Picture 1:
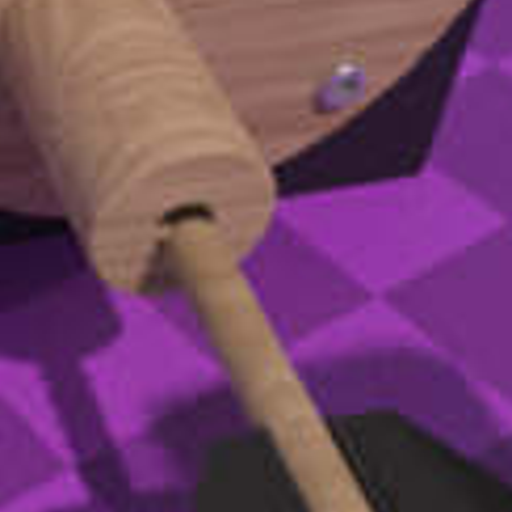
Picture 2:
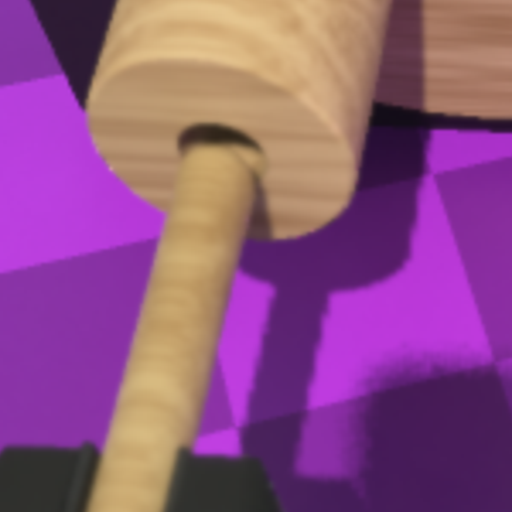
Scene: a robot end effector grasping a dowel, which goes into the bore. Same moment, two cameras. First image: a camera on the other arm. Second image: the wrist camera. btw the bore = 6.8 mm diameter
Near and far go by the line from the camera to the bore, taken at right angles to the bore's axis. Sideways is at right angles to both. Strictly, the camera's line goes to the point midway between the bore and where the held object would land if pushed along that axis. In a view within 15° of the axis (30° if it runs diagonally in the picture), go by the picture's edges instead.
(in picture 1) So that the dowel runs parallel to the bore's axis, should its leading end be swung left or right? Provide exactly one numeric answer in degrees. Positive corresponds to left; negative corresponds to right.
0
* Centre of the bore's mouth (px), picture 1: (183, 228)
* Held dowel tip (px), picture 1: (184, 228)
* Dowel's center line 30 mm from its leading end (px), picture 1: (301, 452)
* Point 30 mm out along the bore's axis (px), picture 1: (299, 451)
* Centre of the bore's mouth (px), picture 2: (223, 155)
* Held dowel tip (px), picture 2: (223, 156)
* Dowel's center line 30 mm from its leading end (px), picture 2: (140, 487)
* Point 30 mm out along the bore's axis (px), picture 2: (140, 485)
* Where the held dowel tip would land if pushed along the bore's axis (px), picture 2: (223, 155)
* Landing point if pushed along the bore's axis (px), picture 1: (183, 227)
